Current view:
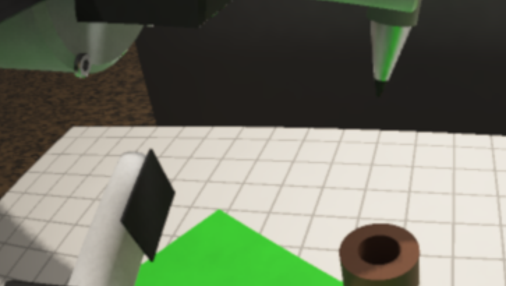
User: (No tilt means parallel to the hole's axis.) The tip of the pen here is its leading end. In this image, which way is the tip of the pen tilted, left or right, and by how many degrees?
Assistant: Left, 10 degrees
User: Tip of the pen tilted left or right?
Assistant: Left
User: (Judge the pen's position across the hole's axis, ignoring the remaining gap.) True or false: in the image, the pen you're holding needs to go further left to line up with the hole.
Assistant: True
